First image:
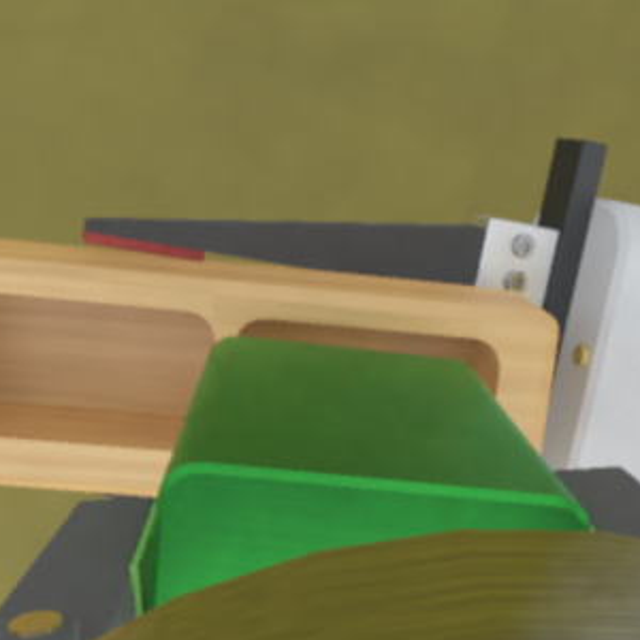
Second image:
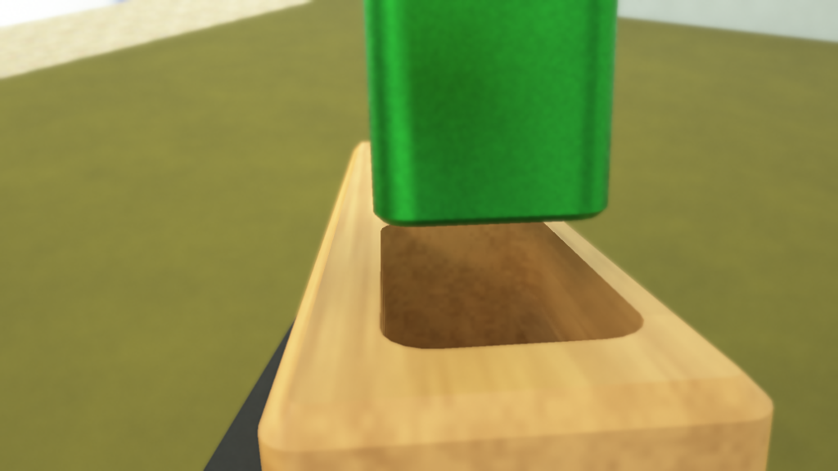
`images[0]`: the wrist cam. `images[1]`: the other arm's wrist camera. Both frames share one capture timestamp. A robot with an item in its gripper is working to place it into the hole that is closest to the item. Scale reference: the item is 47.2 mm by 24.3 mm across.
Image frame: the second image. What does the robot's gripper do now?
Move the item 1.6 mm right and 4.8 mm closer to the camera. Then slide it straight in.
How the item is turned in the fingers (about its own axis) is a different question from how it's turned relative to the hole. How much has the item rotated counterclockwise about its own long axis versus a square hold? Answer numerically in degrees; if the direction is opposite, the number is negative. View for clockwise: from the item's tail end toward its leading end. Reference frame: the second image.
-9
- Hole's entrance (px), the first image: (364, 398)
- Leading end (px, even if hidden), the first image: (338, 413)
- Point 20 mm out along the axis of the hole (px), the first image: (371, 425)
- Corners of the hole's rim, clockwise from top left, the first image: (236, 315), (503, 341), (485, 477), (224, 456)
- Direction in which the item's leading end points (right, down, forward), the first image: [-0.09, -0.23, 0.97]
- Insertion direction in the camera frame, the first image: [-0.09, -0.23, 0.97]
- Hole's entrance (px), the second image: (481, 262)
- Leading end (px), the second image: (468, 182)
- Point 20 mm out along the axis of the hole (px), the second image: (480, 107)
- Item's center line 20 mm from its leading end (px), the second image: (466, 26)
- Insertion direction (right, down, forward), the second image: [0.03, 0.97, 0.25]
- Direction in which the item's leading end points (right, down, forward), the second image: [0.03, 0.97, 0.25]
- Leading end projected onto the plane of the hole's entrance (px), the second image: (469, 252)
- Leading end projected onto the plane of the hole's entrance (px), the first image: (336, 401)
